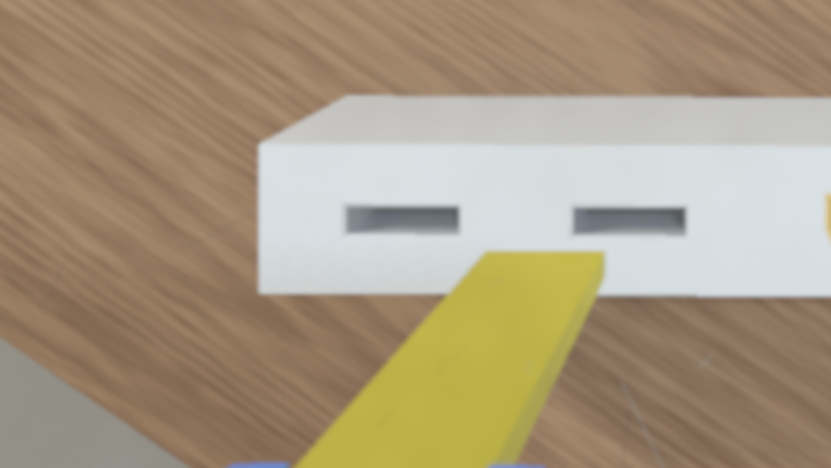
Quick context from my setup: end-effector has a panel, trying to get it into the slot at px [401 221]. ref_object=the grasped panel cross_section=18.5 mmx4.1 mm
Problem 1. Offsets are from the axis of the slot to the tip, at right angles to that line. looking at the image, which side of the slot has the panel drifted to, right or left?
right
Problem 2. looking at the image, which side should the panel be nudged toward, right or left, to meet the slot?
left
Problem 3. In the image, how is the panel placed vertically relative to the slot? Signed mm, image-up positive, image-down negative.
-1.6 mm
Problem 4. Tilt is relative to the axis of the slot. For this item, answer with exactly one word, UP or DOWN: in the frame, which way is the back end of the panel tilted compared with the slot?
UP
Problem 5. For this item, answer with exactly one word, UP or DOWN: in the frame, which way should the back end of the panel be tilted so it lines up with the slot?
DOWN
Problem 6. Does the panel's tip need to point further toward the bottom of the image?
No
